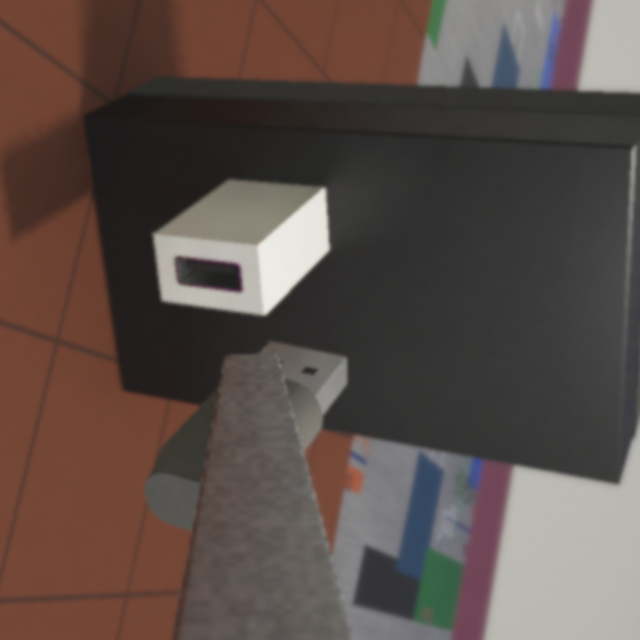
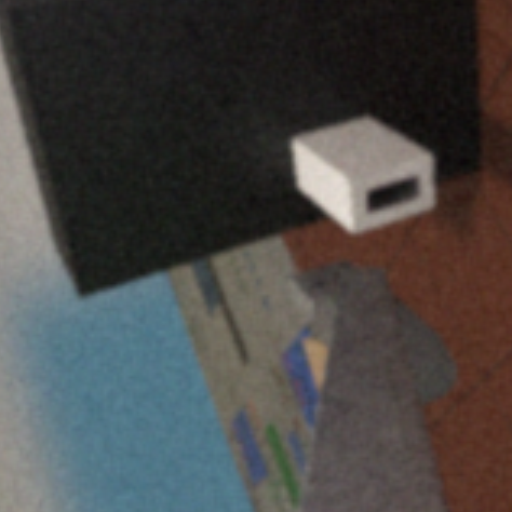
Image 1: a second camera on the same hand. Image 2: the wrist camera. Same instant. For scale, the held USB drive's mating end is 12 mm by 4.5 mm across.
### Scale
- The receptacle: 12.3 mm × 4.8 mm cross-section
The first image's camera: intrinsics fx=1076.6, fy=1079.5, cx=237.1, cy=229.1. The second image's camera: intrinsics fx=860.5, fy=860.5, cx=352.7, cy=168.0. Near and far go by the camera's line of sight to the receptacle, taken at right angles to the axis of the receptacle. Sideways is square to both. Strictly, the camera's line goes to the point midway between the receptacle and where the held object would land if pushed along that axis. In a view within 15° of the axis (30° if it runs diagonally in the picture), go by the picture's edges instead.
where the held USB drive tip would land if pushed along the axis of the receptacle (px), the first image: [363, 297]
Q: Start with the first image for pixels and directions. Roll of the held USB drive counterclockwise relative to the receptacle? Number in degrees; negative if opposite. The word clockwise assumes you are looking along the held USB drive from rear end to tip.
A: -3
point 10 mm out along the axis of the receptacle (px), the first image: [179, 298]
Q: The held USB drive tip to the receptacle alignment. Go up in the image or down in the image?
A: up
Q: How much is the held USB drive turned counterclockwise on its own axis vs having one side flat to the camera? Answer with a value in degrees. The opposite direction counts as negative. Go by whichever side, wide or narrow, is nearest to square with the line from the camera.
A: 35
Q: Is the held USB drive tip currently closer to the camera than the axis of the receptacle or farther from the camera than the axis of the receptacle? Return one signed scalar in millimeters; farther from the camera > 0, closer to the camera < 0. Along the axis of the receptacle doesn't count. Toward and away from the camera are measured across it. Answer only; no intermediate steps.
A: -19.2
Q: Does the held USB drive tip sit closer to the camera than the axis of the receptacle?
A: yes
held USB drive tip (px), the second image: [318, 277]
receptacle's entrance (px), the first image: [208, 274]
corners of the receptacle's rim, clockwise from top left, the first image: [176, 257], [238, 265], [241, 290], [179, 282]
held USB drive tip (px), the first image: [308, 362]
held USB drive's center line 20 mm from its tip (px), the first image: [247, 434]
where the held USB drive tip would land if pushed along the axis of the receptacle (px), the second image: [271, 229]
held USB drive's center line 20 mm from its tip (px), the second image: [371, 331]
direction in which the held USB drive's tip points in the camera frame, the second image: [-0.46, -0.33, 0.82]
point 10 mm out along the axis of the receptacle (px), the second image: [417, 211]
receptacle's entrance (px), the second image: [393, 194]
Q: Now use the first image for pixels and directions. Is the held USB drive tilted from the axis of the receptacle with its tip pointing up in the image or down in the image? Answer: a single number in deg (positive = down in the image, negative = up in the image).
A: 0
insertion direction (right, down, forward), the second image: [-0.46, -0.33, 0.82]
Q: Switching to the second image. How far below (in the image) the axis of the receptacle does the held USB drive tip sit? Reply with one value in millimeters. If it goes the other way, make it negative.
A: 21.9
